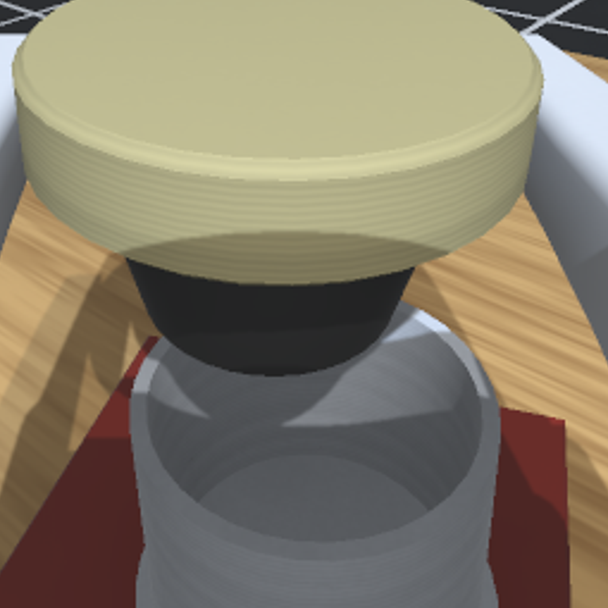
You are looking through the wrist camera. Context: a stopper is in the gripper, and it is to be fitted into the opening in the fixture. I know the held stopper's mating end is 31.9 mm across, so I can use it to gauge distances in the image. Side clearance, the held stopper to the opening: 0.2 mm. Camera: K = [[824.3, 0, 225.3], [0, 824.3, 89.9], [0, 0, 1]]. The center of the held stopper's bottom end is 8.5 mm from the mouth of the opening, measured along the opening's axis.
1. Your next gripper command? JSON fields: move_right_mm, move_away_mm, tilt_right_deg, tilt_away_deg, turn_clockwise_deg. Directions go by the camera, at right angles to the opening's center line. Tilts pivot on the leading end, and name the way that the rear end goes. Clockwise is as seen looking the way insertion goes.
{"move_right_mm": 3.9, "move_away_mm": -6.1, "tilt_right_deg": -3, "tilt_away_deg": 2, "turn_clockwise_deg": 0}
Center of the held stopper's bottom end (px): (268, 284)
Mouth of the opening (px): (310, 393)
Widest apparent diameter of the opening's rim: 336 px
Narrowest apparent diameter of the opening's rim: 250 px
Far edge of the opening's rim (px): (305, 290)
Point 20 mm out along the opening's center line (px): (308, 219)
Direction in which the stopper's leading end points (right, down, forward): [0.01, 0.90, 0.43]
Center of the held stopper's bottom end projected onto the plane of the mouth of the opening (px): (270, 350)
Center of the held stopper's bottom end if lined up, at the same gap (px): (309, 323)
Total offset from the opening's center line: 7.2 mm
